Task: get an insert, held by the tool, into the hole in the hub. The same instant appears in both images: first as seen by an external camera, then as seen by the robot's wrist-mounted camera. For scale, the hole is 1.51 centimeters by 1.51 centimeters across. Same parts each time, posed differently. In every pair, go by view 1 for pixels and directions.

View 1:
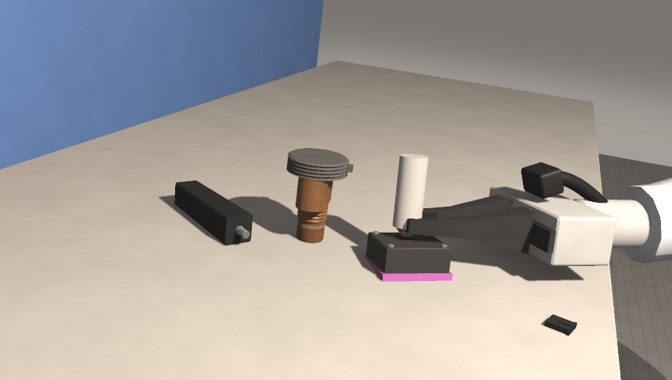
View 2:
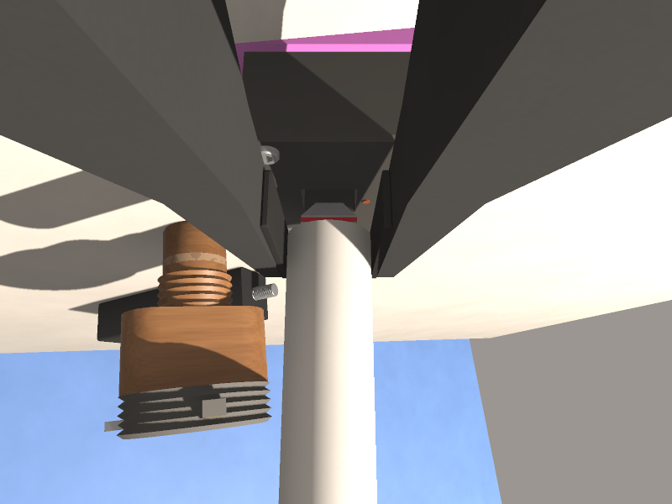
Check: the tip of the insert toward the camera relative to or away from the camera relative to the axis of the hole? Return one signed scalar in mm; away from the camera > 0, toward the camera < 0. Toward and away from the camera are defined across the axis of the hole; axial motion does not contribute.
0.0
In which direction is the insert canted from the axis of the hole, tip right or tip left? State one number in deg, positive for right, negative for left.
0
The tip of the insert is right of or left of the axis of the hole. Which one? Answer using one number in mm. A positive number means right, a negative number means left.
0.0
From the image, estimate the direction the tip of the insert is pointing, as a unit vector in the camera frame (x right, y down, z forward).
[-0.09, 0.97, 0.21]

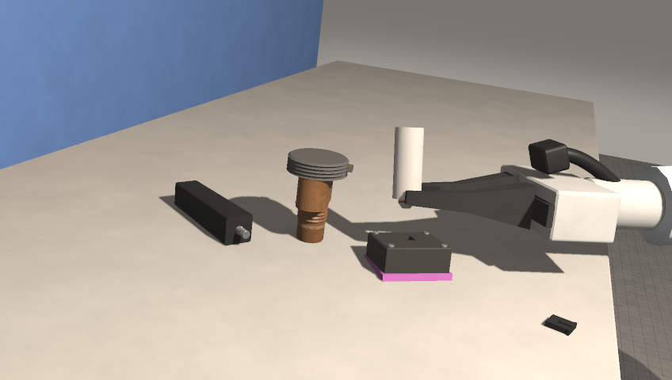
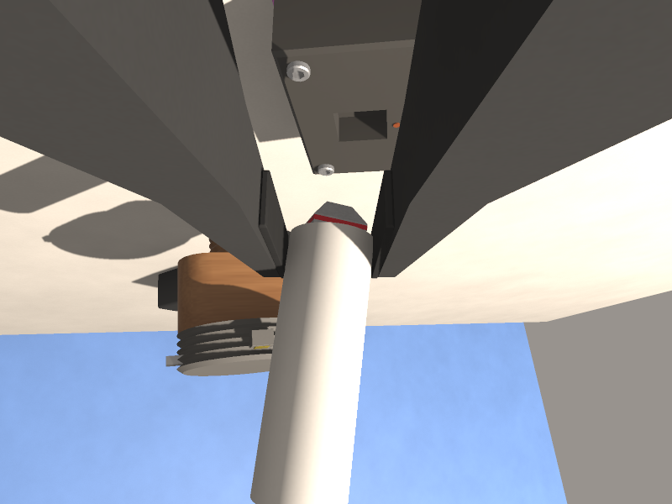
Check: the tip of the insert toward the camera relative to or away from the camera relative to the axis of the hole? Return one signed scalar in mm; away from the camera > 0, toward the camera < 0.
7.4
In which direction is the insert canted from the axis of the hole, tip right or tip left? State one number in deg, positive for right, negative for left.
4
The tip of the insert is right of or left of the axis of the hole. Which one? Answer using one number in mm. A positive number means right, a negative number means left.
-2.1
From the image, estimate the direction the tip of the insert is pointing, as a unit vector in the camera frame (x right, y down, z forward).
[-0.03, 0.99, 0.10]

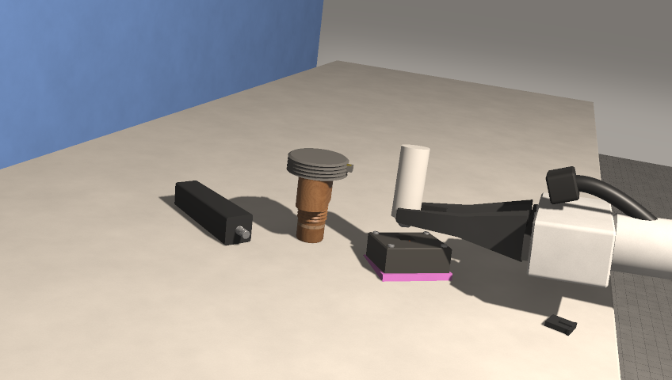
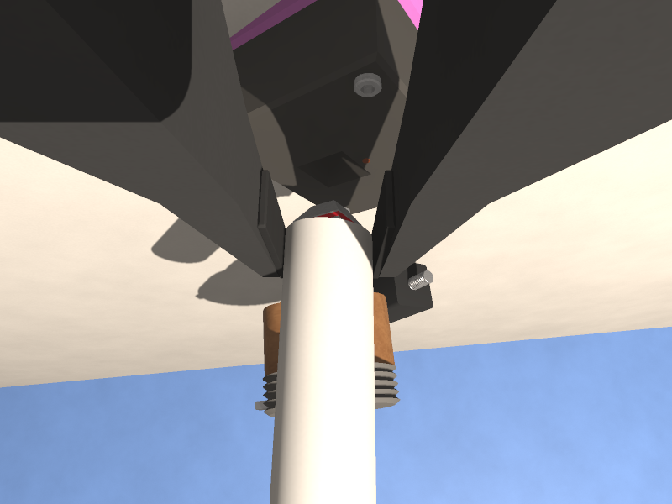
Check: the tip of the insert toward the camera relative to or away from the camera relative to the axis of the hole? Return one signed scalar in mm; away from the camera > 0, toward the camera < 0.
1.8
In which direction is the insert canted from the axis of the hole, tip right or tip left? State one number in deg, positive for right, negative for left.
-2
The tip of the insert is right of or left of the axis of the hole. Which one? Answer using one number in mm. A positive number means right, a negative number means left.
-2.5
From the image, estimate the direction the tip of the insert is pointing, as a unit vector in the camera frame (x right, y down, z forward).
[-0.12, 0.97, 0.21]

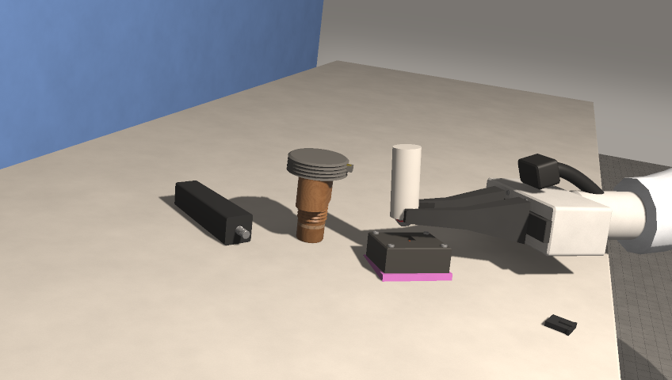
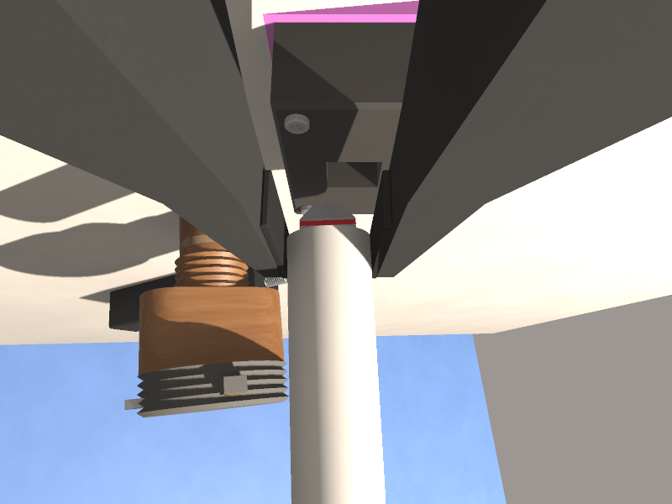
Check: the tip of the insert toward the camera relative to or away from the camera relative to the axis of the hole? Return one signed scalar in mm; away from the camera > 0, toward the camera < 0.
6.8
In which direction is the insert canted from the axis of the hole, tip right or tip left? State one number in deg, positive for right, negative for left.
3
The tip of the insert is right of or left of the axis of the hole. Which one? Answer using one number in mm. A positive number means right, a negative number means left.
-2.8
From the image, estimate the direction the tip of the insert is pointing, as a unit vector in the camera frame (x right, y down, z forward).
[-0.02, 0.96, 0.27]

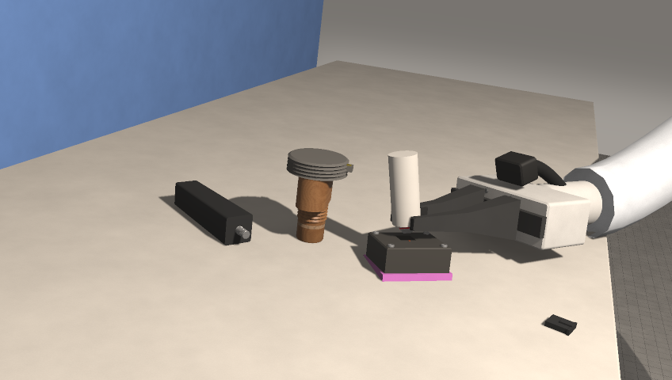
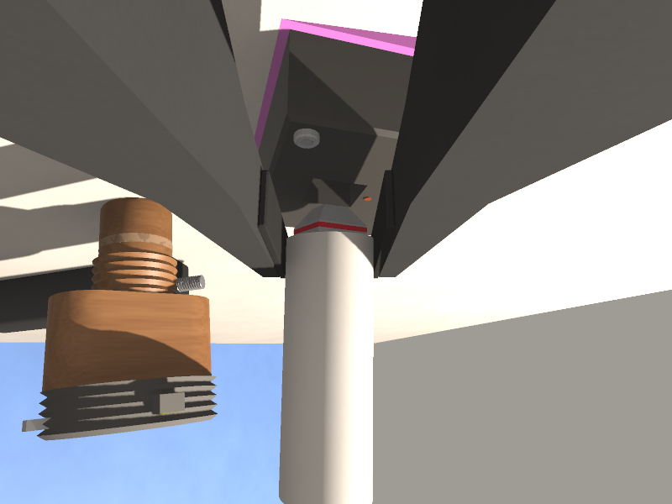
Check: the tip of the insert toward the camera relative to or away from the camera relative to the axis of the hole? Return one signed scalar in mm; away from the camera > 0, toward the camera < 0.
1.8
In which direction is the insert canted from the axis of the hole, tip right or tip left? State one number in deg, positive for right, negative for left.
9
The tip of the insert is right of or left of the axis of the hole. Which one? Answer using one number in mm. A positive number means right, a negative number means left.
0.9
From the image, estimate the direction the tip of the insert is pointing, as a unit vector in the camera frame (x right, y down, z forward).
[0.08, 0.95, 0.29]
